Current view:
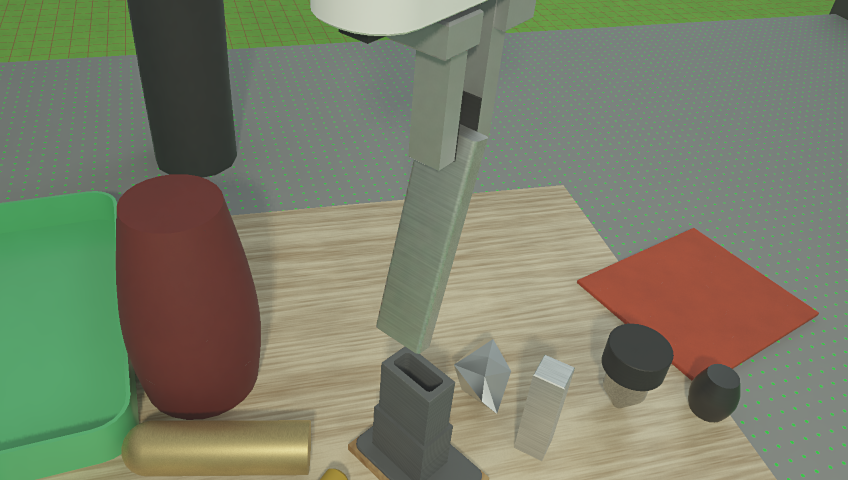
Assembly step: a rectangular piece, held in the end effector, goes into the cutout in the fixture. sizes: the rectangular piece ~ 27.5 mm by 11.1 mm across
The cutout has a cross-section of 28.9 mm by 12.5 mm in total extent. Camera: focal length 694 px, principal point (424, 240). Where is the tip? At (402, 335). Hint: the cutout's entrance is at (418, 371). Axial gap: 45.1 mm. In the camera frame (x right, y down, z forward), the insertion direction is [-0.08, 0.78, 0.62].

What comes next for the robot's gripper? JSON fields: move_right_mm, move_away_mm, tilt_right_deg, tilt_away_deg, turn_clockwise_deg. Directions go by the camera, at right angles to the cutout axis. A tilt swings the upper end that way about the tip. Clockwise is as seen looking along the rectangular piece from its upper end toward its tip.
{"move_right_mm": 9.8, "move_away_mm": 17.1, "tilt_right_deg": -7, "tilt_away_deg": -9, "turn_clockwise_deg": 7}
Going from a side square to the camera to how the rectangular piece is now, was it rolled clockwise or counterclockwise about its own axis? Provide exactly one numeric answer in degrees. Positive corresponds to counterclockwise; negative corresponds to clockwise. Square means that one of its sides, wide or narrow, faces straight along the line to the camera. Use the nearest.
-29.1
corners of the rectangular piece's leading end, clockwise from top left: (374, 326), (388, 317), (431, 345), (418, 354)
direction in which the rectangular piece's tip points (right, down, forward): [-0.21, 0.85, 0.48]
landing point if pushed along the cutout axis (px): (397, 394)
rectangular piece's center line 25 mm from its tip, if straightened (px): (405, 298)
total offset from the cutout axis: 19.7 mm
